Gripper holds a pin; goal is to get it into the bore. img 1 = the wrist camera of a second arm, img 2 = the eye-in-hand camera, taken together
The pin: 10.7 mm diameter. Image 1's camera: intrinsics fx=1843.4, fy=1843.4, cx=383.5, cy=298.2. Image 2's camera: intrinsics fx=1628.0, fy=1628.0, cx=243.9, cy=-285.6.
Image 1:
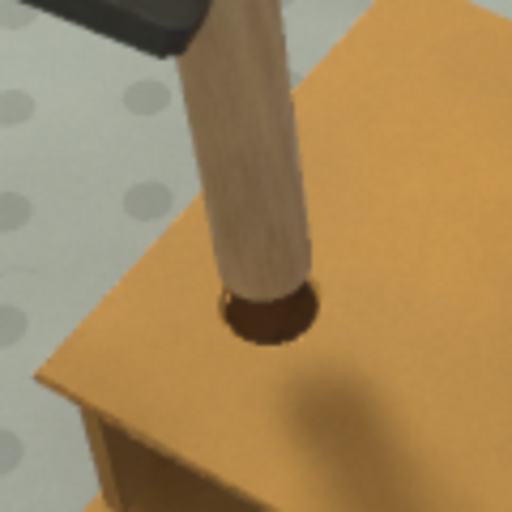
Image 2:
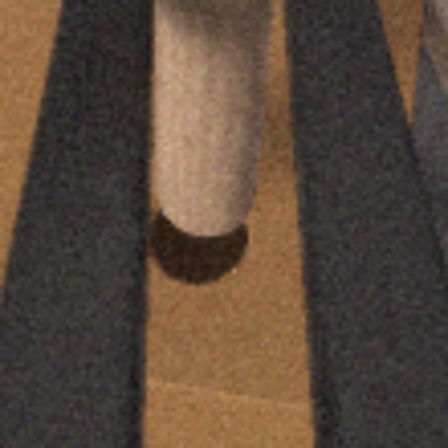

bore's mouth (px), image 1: x=271, y=304
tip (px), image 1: x=264, y=261
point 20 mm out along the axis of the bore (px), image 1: x=258, y=193
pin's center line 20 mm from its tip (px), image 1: x=246, y=146
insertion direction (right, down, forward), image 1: [0.02, 0.60, 0.80]
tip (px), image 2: x=207, y=189
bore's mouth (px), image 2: x=198, y=232
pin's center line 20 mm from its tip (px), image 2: x=210, y=97
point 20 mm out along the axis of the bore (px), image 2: x=194, y=146
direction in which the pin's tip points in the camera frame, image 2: [-0.04, 0.67, 0.74]
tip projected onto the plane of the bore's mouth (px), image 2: x=208, y=228
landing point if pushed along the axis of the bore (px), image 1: x=270, y=312
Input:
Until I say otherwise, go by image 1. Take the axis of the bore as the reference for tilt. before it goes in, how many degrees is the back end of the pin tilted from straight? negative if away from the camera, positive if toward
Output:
+2°
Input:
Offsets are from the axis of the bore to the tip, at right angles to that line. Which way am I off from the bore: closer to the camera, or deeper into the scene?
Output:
Closer to the camera.
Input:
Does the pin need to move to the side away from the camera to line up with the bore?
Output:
Yes
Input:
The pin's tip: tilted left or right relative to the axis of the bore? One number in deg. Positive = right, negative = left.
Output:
2
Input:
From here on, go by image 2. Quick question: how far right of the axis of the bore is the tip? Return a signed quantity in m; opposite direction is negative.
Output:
0.0011
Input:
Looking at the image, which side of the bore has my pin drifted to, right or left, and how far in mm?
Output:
Right, 1.1 mm
